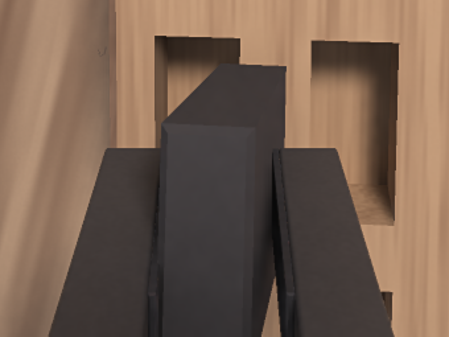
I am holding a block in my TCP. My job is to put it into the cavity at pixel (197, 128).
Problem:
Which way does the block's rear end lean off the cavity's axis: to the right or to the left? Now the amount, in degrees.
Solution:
Left, 4°

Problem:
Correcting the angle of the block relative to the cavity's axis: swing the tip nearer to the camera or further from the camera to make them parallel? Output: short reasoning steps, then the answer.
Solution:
If it were straight, the block would be seen about 23° from end-on
It's seen about 13° from end-on
Its rear end leans 23 - 13 = 10° nearer to the camera, so its tip points further from the camera
So: Nearer
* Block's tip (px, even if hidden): (252, 150)
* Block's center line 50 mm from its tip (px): (206, 249)
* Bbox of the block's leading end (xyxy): [223, 68, 280, 233]
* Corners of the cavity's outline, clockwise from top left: (154, 35), (240, 38), (239, 219), (155, 215)
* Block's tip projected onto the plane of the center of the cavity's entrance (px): (253, 140)
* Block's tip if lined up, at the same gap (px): (194, 137)
